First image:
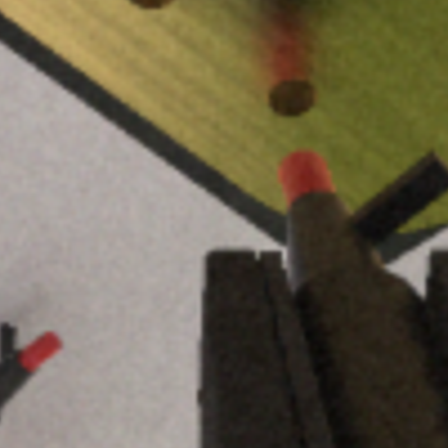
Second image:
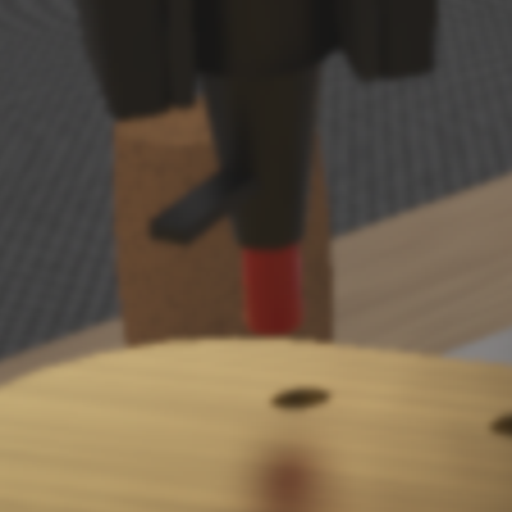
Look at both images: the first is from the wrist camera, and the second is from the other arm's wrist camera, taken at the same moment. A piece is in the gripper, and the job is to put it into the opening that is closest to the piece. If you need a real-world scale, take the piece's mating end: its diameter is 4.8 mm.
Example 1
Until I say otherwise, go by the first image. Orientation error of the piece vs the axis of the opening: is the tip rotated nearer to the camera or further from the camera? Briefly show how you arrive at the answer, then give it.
Tip at (302, 169)
30 mm back along its center line: (360, 357)
If it were straight, that would be at (344, 409)
The difference has a component of 43.1 px nearer to the camera
At about 7.45 px/mm, that's 43.1 / 7.45 = 5.8 mm
Its back end leans asin(5.8 / 30) = 11° that way, so its tip points further from the camera
Answer: Further
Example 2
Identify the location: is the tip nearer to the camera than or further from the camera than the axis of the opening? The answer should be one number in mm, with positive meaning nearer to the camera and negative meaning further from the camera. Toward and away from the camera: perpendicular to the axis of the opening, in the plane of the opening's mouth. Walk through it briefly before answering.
The first image: tip at (302, 169), opening at (292, 98)
The second image: tip at (274, 322), opening at (300, 398)
Let g be the gap along the axis, d the offset away from the first image's camera, and s the offset to the right in the first image
s ≈ -0.3 mm
In the first image it looks 7.2 mm out along the axis: 0.67 g + 0.74 d = 7.2
In the second image it looks 6.5 mm out along the axis: 0.94 g + 0.32 d - 0.14 s = 6.5
Solving: g = 5.1 mm, d = 5.1 mm
Answer: -5.1
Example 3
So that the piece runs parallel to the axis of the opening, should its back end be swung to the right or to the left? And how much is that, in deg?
Left, 4°
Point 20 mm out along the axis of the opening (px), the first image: (317, 242)
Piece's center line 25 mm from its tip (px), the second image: (259, 53)
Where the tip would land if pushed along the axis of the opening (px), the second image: (278, 381)
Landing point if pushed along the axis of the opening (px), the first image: (296, 134)
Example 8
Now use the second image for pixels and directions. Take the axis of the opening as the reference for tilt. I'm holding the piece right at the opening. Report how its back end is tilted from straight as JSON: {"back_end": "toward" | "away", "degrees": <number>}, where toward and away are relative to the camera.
{"back_end": "toward", "degrees": 12}
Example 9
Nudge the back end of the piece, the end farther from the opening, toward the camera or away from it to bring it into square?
Away from it
